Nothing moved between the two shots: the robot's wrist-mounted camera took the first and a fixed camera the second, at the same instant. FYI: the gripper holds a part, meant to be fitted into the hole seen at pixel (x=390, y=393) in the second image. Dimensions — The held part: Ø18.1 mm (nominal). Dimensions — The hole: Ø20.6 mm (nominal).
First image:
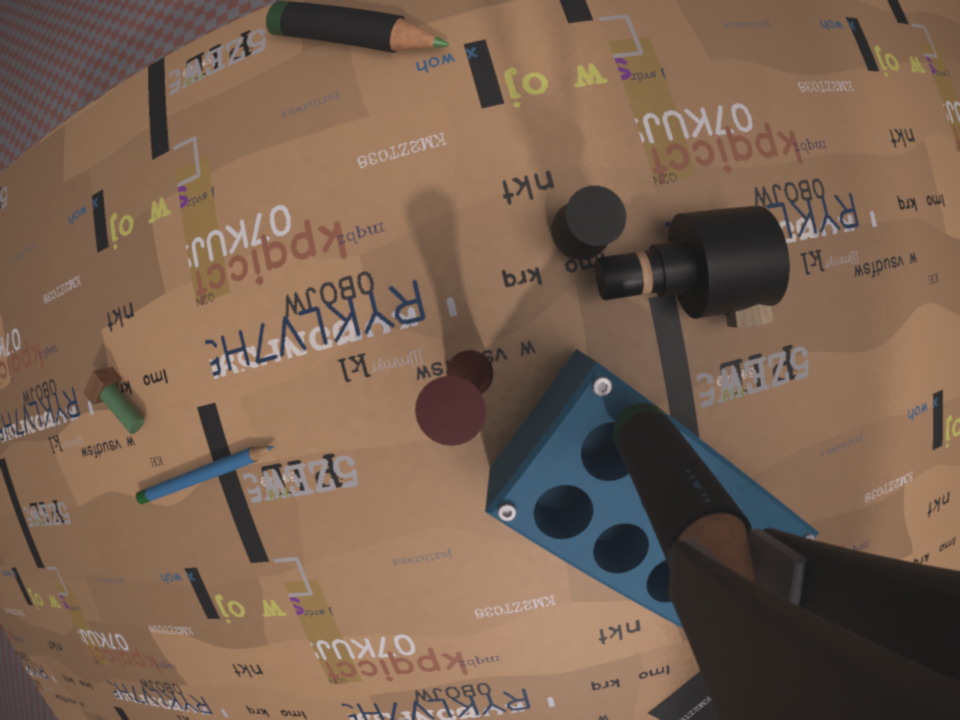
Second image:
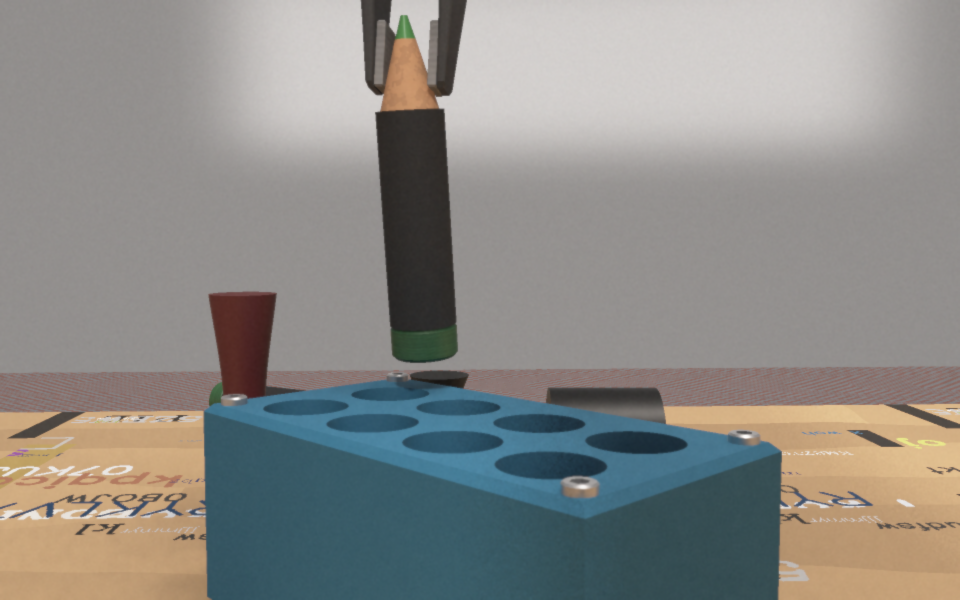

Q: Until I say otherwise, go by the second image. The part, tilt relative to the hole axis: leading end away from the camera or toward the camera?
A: away

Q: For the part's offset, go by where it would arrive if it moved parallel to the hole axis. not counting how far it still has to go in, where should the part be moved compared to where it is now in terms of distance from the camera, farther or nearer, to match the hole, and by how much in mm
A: nearer, 8 mm

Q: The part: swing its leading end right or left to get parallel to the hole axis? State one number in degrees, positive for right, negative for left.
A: -3

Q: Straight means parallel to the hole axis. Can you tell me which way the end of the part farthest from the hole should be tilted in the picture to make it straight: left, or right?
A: Right

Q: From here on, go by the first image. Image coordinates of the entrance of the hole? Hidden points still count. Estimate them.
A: (611, 452)

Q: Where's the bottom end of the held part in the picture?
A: (640, 429)

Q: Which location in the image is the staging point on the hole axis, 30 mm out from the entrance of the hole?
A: (632, 483)

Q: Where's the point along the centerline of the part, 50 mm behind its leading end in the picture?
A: (688, 508)

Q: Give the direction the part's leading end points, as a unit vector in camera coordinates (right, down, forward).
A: [0.08, -0.22, 0.97]

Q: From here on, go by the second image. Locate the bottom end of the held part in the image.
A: (425, 355)

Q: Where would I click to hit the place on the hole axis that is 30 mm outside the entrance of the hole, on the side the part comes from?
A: (389, 280)

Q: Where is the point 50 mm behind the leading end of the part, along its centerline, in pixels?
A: (413, 171)

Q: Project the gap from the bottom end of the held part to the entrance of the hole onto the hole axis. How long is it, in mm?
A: 9 mm

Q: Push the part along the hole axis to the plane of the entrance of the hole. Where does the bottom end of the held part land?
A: (425, 388)

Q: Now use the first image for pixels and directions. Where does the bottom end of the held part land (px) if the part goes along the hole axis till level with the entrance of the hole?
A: (633, 422)

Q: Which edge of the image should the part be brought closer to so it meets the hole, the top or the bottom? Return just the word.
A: bottom

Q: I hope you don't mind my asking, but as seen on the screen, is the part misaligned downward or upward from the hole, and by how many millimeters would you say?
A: Upward, 10 mm

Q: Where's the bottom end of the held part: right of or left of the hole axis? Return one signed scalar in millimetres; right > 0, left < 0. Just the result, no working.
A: 7
